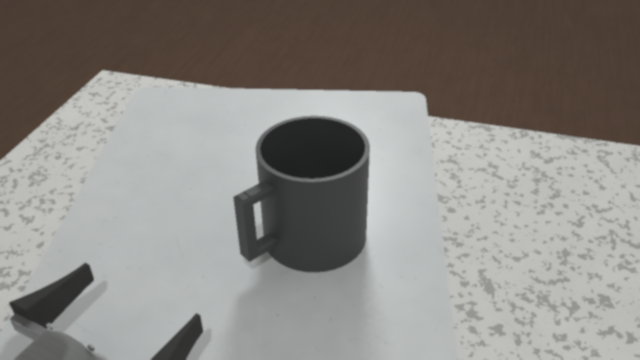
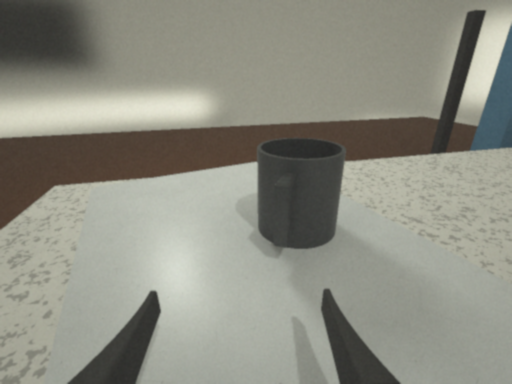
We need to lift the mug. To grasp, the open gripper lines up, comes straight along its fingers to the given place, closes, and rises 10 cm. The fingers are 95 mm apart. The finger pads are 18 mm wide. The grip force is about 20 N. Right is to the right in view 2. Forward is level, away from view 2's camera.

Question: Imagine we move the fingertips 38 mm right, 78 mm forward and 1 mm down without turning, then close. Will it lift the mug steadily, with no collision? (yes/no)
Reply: no

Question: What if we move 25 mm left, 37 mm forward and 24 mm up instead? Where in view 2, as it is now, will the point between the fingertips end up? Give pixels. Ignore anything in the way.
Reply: [205, 230]

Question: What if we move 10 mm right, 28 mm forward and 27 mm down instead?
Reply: [257, 298]

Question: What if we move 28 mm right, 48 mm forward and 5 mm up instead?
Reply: [282, 243]

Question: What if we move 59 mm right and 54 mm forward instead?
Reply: [321, 244]
